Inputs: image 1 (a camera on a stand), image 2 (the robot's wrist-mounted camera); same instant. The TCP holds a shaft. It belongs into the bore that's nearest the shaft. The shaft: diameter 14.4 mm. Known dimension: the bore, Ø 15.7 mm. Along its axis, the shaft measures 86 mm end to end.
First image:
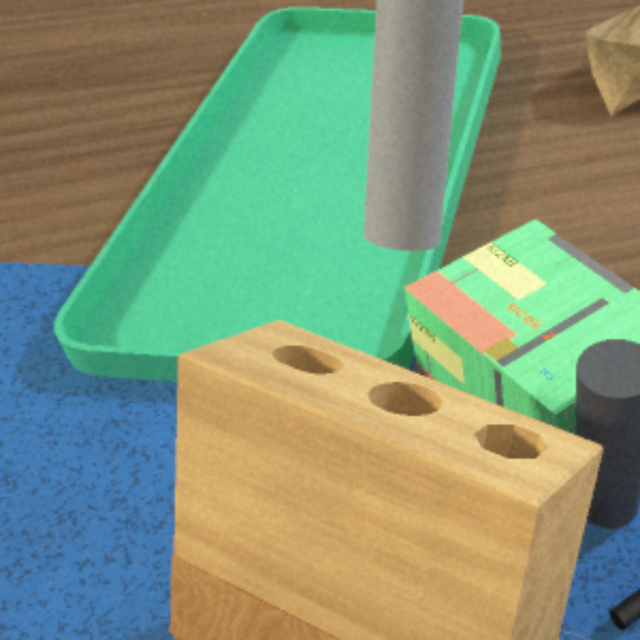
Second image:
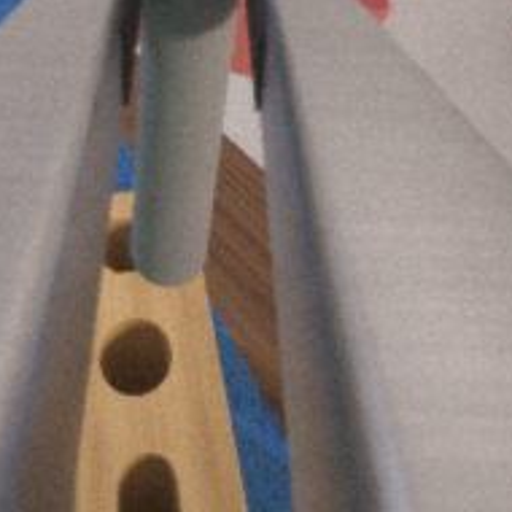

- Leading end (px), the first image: (402, 237)
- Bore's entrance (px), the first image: (405, 398)
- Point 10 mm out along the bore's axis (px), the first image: (411, 355)
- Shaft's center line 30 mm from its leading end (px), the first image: (414, 74)
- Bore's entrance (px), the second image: (135, 355)
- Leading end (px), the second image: (168, 250)
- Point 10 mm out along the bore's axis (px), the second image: (134, 328)
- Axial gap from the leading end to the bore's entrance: 36.2 mm
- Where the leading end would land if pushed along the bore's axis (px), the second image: (168, 357)
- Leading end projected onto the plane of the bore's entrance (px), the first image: (381, 406)

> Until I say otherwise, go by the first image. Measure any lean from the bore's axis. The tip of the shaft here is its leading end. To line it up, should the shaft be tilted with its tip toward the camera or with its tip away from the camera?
Tilt it 2° with its tip toward the camera.

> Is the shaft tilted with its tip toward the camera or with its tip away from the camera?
It's tilted 2° with its tip away from the camera.

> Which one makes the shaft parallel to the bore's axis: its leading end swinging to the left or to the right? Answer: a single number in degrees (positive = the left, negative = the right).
+2

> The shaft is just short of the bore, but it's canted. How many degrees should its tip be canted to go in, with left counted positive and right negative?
+2°

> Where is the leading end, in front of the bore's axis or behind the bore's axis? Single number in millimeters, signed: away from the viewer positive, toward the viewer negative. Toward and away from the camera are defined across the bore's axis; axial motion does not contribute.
-5.2

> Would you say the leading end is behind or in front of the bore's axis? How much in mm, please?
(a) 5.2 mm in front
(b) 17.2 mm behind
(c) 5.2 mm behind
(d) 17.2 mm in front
a

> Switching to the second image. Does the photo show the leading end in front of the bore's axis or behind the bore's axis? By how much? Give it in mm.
In front, 0.7 mm
